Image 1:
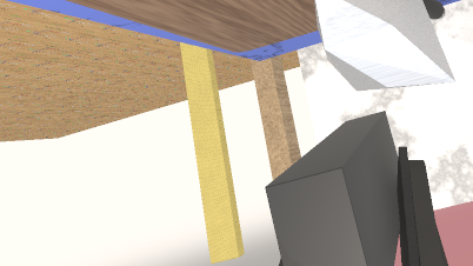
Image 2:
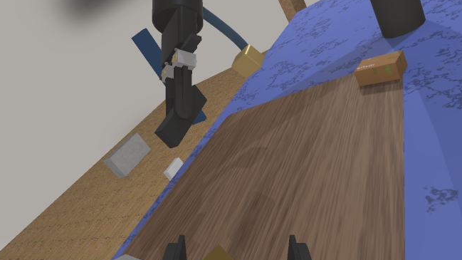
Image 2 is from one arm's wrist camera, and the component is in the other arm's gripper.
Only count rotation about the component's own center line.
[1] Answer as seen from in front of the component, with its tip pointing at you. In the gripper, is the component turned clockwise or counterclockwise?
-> Clockwise

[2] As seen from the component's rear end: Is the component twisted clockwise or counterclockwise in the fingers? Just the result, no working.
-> Counterclockwise

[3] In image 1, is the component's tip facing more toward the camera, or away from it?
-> Away
